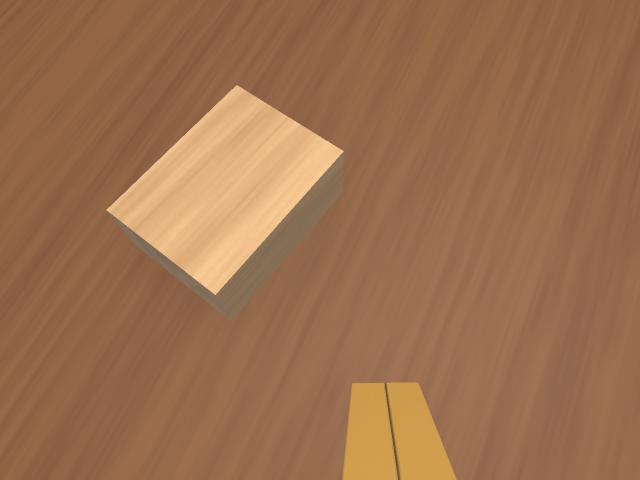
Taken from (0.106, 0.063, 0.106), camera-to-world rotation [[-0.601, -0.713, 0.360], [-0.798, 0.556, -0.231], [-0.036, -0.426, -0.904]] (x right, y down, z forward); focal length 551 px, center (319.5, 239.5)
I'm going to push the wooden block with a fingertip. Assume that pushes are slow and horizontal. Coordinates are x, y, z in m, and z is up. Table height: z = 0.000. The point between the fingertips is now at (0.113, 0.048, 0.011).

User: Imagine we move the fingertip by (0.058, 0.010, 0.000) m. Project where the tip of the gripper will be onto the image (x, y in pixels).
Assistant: (161, 194)

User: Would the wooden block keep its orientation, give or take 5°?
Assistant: No

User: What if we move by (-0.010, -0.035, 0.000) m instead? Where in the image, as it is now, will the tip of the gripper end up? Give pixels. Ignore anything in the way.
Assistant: (575, 324)

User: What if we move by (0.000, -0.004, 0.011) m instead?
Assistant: (410, 370)

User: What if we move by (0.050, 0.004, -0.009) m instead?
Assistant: (214, 225)

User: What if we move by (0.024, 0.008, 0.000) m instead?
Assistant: (261, 317)
